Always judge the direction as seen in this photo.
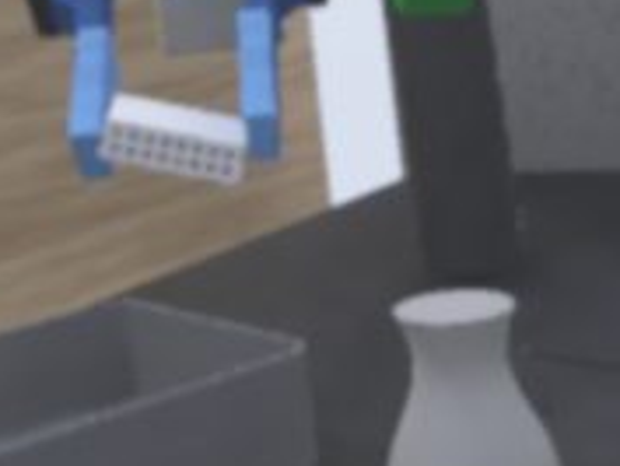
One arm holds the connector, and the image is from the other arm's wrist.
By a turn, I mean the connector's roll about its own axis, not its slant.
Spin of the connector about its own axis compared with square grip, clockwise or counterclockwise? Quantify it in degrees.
18° clockwise

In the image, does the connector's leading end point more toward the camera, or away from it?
Toward
